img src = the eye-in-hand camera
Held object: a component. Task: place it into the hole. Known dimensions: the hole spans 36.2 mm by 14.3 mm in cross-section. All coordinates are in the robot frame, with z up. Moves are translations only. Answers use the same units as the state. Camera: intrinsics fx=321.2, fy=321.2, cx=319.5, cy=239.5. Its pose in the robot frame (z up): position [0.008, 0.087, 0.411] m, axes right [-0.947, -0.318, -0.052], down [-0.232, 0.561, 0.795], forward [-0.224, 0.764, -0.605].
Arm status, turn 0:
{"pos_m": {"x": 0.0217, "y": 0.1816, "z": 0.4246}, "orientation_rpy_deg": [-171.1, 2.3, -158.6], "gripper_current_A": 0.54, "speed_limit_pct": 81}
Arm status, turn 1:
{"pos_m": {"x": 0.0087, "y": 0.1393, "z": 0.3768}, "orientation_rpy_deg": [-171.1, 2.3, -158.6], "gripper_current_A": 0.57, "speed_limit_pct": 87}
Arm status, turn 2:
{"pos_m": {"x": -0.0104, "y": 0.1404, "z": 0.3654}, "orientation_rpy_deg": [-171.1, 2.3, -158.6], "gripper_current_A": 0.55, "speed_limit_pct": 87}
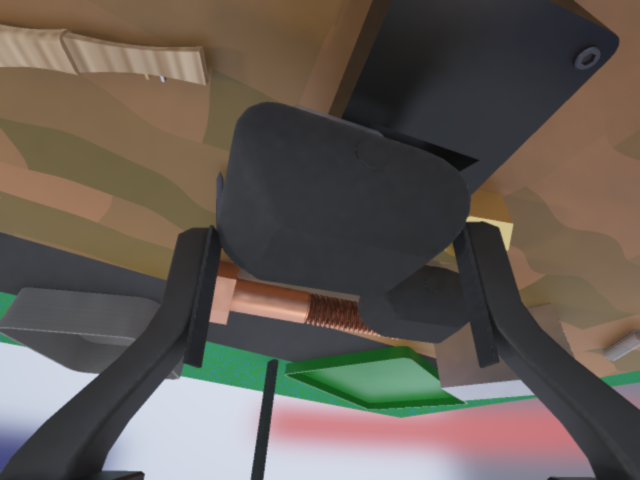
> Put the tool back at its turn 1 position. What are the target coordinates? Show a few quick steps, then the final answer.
Now at {"x": -0.0104, "y": 0.1404, "z": 0.3654}
Move by {"x": 0.0191, "y": -0.0011, "z": 0.0114}
x: -0.0104 + 0.0191 = 0.0087
y: 0.1404 - 0.0011 = 0.1393
z: 0.3654 + 0.0114 = 0.3768
Final answer: {"x": 0.0087, "y": 0.1393, "z": 0.3768}
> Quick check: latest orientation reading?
[-171.1, 2.3, -158.6]
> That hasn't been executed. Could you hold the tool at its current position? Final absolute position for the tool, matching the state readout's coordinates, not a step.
{"x": -0.0104, "y": 0.1404, "z": 0.3654}
